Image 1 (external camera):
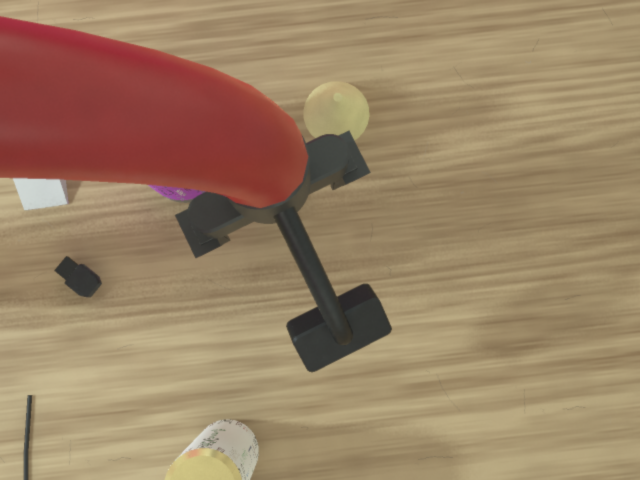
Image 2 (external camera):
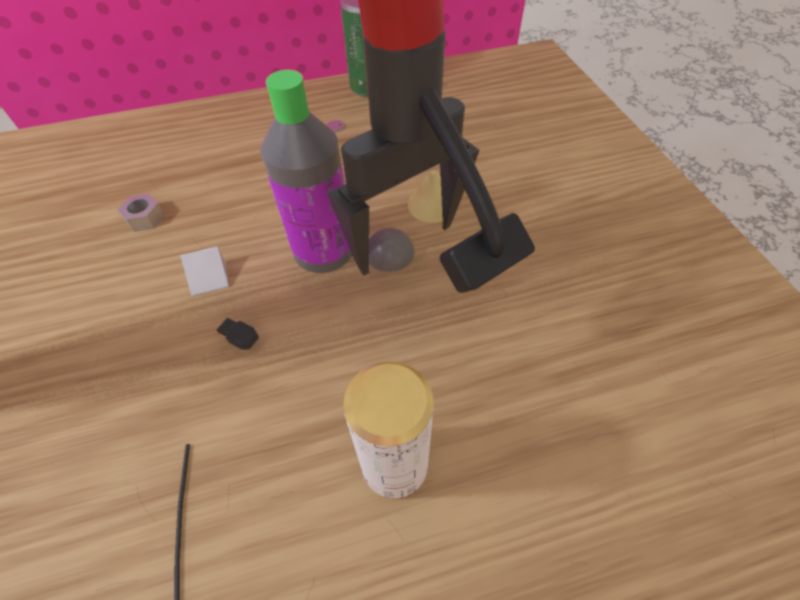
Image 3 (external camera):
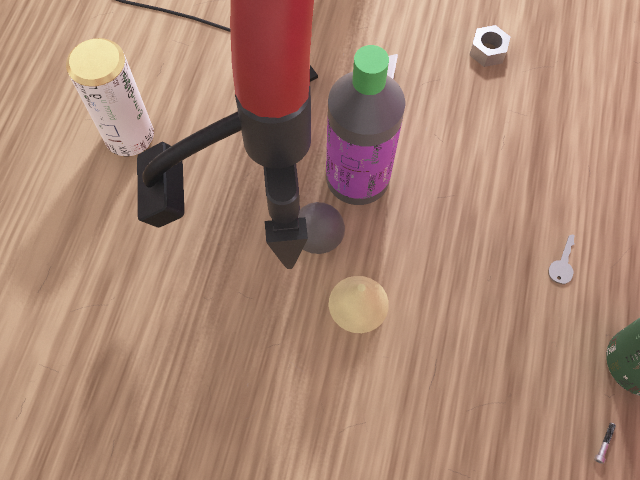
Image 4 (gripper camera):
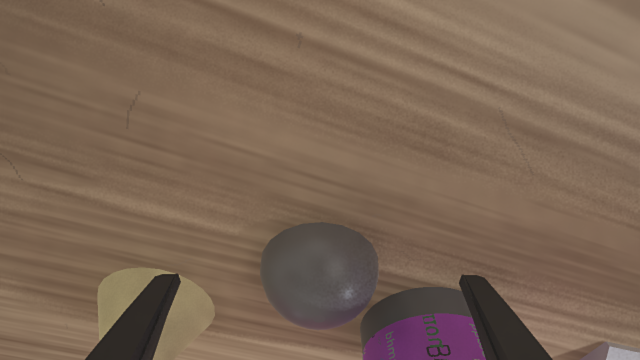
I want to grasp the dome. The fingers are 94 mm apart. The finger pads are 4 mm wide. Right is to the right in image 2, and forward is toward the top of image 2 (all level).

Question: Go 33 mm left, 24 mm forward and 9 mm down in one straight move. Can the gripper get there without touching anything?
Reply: No.
